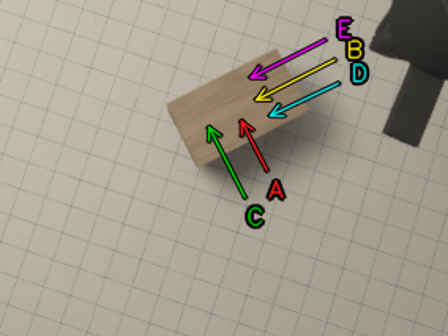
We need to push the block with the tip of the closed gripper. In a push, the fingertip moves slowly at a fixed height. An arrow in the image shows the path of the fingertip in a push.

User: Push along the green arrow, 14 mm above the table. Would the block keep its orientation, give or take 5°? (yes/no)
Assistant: no

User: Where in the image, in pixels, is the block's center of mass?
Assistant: (234, 110)

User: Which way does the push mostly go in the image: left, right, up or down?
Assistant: up

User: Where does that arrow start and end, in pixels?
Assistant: From (245, 197) to (209, 127)
